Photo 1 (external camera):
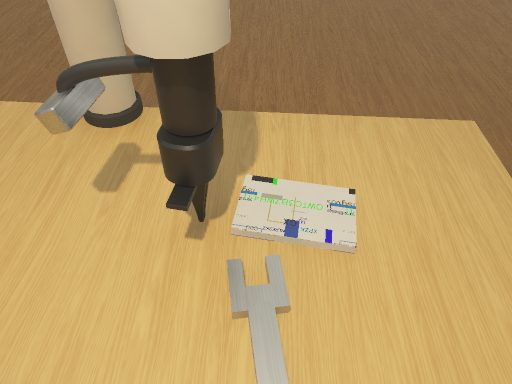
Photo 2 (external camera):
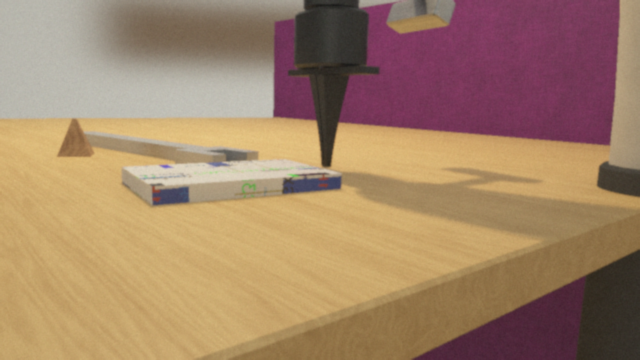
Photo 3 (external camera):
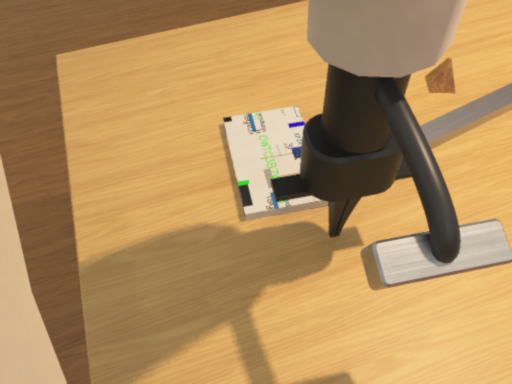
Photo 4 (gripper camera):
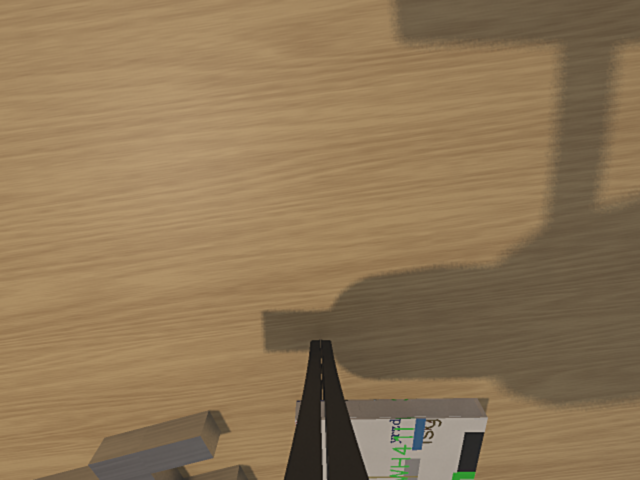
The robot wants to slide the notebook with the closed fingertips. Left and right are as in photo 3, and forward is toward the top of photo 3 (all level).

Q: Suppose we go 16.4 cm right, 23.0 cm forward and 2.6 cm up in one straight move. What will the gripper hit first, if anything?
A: The wrench
